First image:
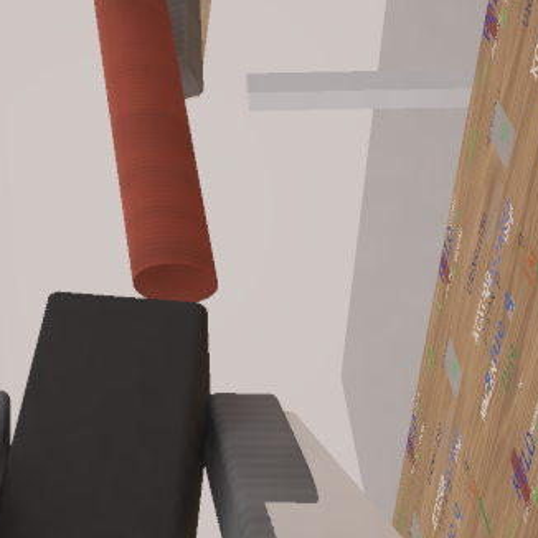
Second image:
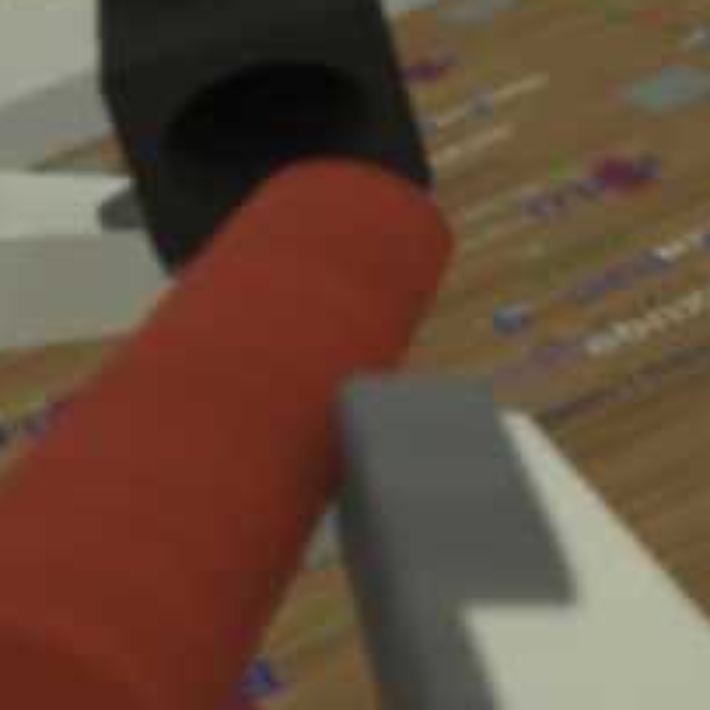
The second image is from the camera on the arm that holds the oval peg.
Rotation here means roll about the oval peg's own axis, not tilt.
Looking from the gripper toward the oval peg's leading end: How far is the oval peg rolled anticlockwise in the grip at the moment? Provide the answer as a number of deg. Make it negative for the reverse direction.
-7.9
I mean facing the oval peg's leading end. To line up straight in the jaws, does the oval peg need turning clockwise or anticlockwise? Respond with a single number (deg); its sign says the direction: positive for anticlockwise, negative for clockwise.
-7.9
